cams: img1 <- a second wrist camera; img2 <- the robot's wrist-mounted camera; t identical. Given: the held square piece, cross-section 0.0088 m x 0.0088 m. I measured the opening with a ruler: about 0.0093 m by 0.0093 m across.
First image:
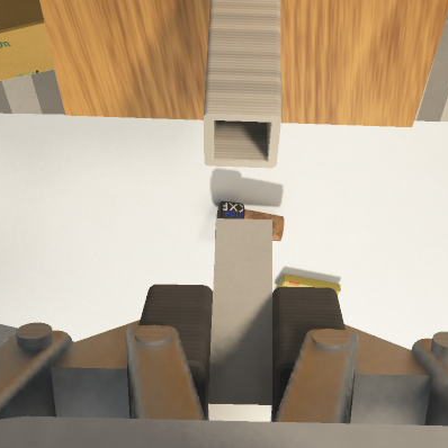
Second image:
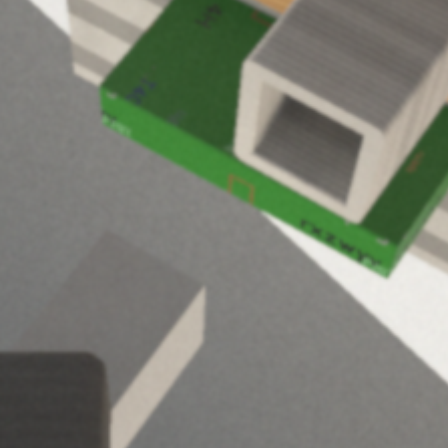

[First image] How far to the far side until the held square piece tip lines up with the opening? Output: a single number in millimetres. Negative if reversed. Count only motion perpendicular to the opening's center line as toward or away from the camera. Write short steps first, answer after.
The first image: tip at x=243, y=235, opening at x=241, y=141
The second image: tip at x=156, y=287, opening at x=304, y=145
Let g be the gap along the axis, d the offset away from the first image's camera, and s the offset to the right in the first image
s ≈ 0.8 mm
In the first image it looks 14.7 mm out along the axis: 0.74 g + 0.68 d = 14.7
In the second image it looks -2.6 mm across the axis (right is positive): -0.96 d + 0.29 s = -2.6
Solving: g = 17.2 mm, d = 2.9 mm
=> -2.9
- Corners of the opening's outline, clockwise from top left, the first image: x=213, y=121, x=270, y=123, x=267, y=161, x=213, y=159
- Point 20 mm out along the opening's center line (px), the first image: x=238, y=238
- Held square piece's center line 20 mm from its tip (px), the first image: x=241, y=344
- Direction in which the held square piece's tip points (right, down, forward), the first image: [0.03, -0.88, 0.48]
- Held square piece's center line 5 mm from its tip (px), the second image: x=119, y=335
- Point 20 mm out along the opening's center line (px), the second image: x=168, y=327
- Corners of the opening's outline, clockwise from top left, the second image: x=260, y=81, x=363, y=136, x=345, y=205, x=251, y=153
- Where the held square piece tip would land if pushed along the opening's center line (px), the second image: x=273, y=135
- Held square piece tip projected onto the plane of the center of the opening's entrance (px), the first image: x=245, y=153
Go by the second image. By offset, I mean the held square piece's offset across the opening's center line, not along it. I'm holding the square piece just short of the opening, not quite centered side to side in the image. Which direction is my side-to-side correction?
Rightward.
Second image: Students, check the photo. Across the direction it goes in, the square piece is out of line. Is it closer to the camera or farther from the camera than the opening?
Farther
